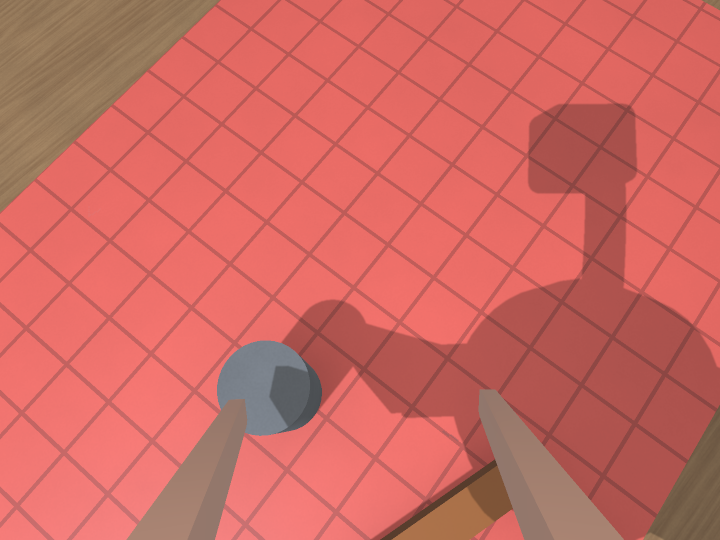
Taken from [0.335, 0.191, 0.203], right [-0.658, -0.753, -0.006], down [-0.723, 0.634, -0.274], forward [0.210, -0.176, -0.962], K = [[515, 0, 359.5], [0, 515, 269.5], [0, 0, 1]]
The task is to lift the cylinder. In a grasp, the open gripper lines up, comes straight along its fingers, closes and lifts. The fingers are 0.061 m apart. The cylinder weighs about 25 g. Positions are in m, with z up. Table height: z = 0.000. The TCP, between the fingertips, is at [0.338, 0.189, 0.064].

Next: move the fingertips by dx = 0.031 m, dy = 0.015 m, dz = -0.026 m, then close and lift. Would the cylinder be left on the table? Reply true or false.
false
